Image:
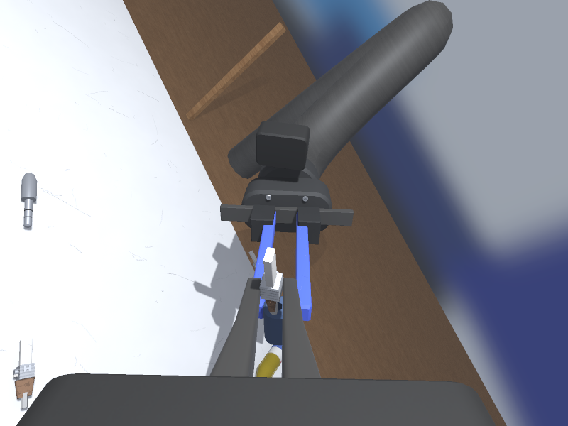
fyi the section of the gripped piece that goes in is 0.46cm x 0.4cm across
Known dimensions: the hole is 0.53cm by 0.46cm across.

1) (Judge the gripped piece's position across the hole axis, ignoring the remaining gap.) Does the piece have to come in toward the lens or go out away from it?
out
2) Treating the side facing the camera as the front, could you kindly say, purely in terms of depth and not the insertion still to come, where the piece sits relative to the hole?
In front of it
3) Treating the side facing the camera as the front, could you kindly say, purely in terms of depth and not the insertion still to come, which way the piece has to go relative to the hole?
Toward the back
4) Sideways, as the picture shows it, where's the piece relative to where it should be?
Too far left
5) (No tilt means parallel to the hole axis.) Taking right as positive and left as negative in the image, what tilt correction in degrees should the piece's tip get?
-2°
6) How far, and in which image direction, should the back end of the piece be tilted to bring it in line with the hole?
2° to the right
